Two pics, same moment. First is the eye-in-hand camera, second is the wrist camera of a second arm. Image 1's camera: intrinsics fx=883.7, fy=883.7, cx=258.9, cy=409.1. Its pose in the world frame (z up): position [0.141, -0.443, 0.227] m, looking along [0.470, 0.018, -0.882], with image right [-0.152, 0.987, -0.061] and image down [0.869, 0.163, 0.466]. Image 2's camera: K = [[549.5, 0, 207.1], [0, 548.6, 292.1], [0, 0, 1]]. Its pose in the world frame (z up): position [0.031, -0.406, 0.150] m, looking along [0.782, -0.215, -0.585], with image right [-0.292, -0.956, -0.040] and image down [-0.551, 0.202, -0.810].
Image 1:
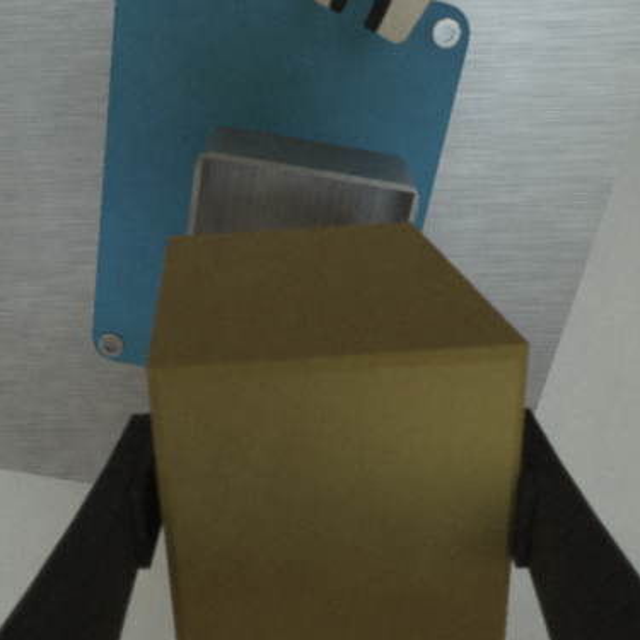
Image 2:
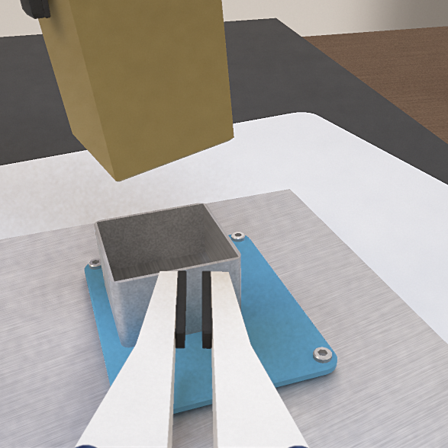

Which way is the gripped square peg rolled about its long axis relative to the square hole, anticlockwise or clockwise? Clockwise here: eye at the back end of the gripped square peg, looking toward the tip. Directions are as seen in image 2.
Anticlockwise
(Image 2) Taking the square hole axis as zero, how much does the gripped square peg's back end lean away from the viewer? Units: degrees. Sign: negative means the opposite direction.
-5.6
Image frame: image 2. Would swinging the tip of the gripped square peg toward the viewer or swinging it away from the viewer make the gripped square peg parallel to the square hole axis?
Toward
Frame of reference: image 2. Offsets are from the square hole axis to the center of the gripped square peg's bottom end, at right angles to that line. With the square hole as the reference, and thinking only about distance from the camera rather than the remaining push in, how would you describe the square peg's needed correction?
Further from the camera
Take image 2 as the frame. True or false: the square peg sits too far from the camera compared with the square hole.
False
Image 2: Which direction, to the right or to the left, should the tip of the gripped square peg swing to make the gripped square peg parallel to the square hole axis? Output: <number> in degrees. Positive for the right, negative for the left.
-5.1
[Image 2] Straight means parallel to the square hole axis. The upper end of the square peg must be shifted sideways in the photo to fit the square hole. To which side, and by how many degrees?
Right, 5.1°
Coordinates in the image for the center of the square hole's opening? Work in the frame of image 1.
(291, 276)
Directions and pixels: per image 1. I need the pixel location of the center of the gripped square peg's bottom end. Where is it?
(293, 341)
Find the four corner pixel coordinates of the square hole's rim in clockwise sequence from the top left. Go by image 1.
(202, 156), (415, 192), (369, 382), (179, 351)
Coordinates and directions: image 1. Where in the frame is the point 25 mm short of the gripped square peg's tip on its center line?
(308, 399)
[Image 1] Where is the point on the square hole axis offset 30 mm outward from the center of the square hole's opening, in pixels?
(286, 331)
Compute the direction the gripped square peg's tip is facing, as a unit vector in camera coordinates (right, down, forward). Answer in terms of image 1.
[-0.05, -0.41, 0.91]
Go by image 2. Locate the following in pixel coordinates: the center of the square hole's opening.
(163, 238)
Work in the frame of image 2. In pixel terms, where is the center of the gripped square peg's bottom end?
(150, 138)
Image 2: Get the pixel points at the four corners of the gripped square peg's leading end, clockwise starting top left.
(78, 137), (175, 104), (229, 140), (119, 181)
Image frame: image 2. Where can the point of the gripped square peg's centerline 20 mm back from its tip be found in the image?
(138, 76)
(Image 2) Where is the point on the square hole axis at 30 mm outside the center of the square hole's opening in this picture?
(155, 160)
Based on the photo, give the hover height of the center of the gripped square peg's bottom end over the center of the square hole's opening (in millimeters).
38.1
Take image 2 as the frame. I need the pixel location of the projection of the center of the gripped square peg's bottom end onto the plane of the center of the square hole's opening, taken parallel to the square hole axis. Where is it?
(161, 241)
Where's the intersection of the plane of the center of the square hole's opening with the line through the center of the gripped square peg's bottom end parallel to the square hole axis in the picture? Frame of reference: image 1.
(298, 268)
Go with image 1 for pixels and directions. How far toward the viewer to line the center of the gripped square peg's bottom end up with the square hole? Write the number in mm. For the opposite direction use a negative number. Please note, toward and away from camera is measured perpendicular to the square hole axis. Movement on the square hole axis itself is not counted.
-1.7
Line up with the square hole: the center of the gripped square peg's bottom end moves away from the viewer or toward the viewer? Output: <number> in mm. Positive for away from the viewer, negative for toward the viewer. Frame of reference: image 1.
1.7
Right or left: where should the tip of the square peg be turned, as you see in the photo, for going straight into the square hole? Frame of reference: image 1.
right
